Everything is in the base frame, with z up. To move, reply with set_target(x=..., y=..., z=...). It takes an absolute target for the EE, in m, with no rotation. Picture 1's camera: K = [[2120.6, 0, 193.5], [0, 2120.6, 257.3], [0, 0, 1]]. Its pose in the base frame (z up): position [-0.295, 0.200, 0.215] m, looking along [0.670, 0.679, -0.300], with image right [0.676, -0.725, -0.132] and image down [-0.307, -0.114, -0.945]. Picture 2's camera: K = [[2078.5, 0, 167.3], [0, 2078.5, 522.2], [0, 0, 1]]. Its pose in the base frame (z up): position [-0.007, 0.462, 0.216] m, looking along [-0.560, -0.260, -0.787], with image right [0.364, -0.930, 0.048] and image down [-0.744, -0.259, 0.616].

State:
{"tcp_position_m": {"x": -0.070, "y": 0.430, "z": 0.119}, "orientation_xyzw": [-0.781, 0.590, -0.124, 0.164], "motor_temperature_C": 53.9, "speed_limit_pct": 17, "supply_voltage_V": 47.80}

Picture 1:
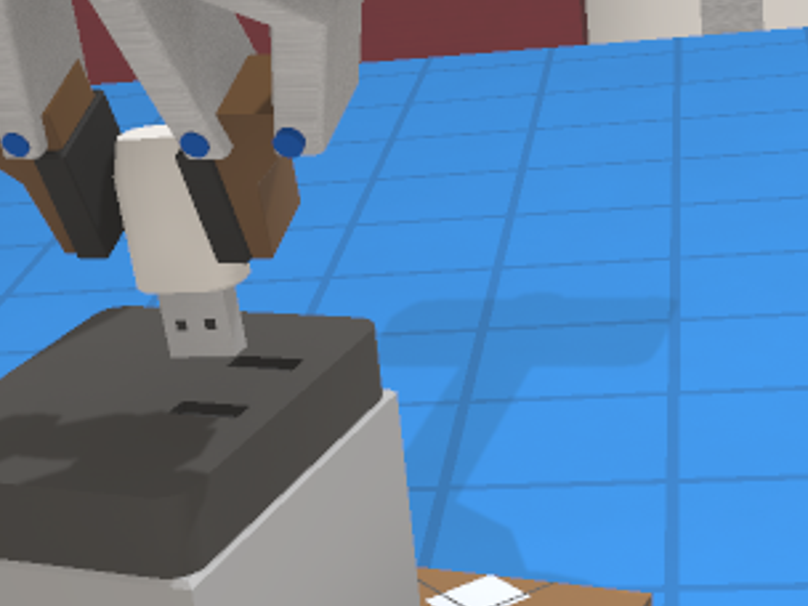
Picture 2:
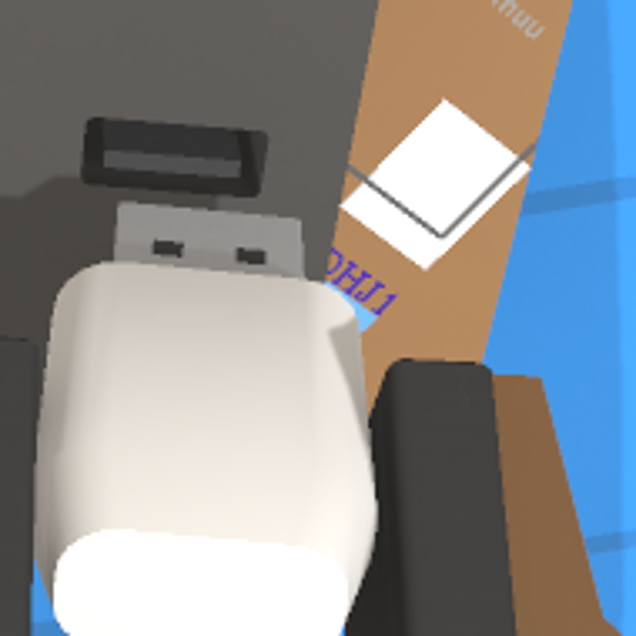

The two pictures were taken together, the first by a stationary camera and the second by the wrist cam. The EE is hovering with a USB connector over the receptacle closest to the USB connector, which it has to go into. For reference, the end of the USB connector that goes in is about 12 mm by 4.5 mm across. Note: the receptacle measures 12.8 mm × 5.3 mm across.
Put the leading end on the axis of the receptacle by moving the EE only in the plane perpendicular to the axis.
set_target(x=-0.070, y=0.432, z=0.119)
